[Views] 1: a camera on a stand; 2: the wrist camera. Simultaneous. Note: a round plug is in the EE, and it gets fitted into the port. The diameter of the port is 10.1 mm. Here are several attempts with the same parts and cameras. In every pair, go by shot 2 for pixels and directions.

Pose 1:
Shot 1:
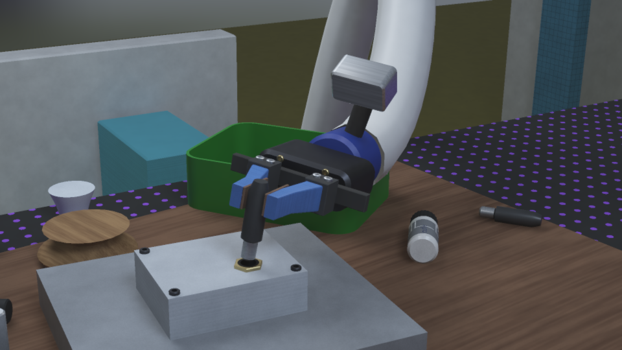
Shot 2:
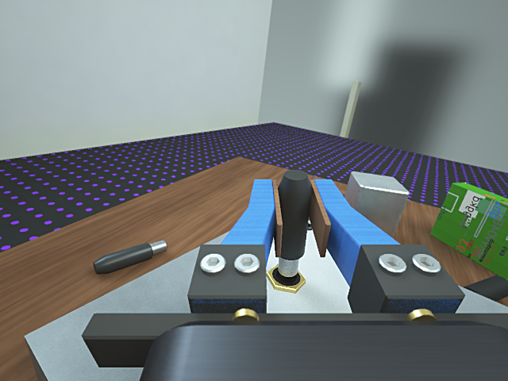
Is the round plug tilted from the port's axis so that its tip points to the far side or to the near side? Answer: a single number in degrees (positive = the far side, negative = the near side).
9
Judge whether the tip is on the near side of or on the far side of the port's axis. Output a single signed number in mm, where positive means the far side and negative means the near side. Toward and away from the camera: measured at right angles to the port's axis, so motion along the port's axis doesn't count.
0.1
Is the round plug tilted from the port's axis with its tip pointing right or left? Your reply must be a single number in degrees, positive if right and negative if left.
5
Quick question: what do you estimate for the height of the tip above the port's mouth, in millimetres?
2.5

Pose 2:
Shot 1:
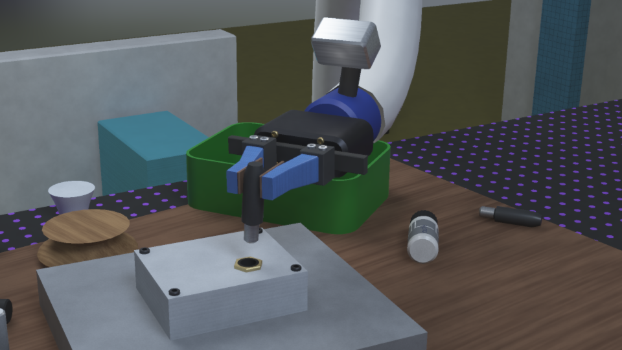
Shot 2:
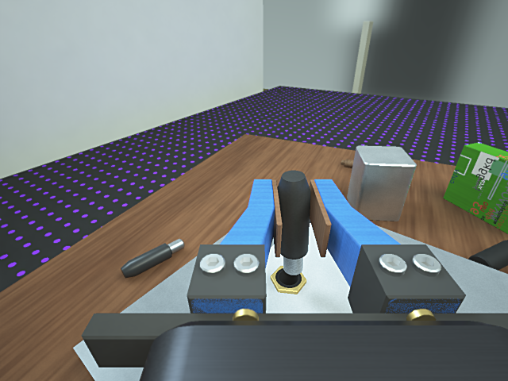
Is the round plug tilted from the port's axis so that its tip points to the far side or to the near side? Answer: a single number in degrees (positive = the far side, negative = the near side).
2
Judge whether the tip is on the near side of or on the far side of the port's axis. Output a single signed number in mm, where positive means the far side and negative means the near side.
-5.5
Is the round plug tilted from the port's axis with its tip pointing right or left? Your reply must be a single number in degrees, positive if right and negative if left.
3
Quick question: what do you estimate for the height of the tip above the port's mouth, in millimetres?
12.0

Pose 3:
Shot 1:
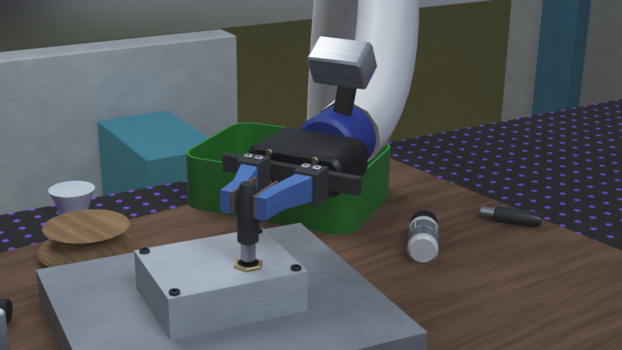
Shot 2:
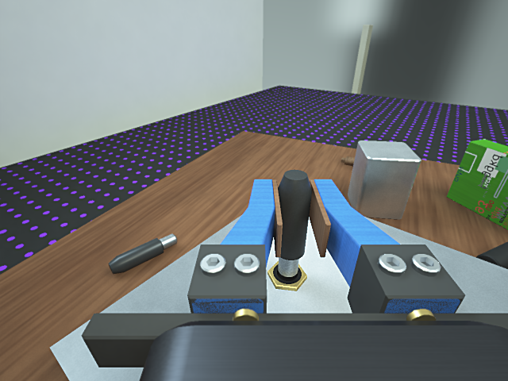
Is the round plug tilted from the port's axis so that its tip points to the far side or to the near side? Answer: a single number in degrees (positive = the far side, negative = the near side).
0
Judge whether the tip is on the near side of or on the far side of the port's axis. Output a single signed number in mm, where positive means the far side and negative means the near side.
-0.3
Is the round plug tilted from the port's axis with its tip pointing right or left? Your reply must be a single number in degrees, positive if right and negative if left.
0
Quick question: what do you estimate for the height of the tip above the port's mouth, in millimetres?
1.1

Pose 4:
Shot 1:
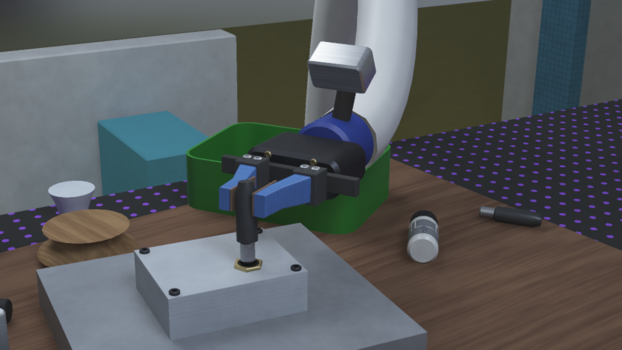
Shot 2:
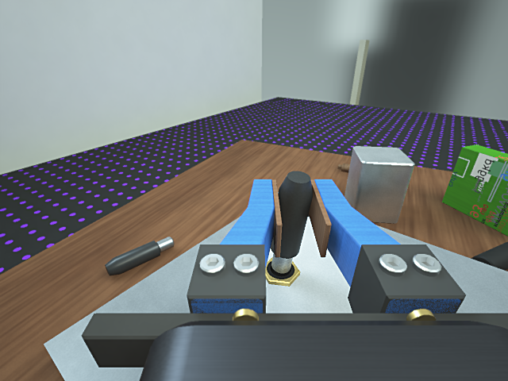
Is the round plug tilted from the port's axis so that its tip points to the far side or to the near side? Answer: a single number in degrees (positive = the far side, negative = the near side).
6
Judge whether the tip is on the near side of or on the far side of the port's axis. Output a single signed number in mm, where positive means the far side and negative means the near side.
0.3
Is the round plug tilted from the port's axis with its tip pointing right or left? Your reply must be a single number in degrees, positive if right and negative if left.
-5
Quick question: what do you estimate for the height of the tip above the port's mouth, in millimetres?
0.6

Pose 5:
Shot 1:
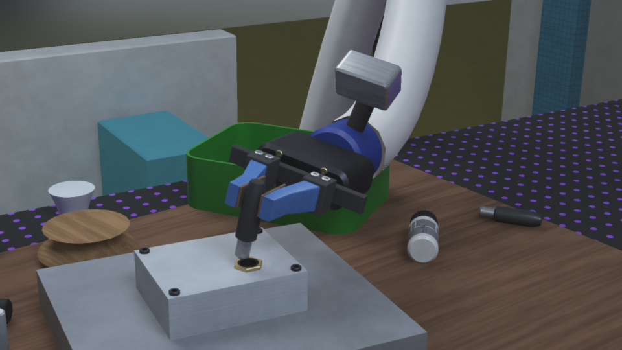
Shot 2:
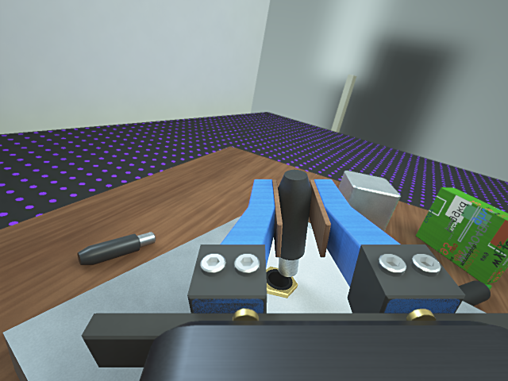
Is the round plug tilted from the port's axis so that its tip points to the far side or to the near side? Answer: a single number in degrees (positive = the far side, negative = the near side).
8
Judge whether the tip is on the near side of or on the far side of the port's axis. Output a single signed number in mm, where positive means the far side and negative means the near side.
2.8
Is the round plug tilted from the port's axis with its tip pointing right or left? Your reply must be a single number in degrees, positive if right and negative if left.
9
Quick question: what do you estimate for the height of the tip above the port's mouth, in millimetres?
3.8
